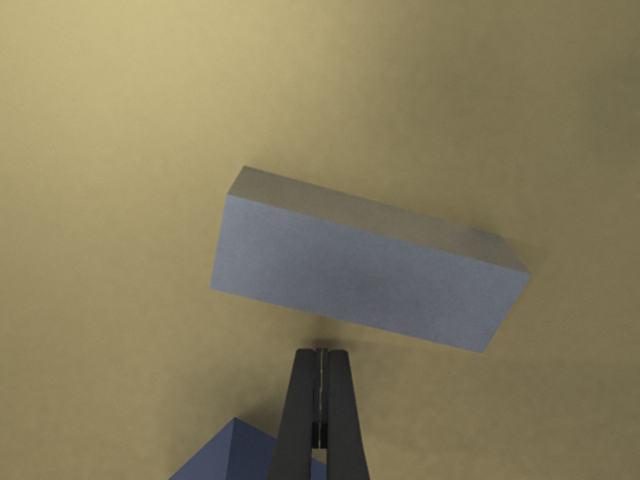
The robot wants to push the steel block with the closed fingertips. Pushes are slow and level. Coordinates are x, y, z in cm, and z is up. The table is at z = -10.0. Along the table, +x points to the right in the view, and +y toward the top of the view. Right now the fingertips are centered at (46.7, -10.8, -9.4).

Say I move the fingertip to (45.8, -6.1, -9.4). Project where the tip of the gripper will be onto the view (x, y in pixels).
(292, 239)

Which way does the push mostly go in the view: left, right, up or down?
up

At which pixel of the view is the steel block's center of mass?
(364, 260)

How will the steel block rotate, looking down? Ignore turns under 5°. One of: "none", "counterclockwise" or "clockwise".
clockwise
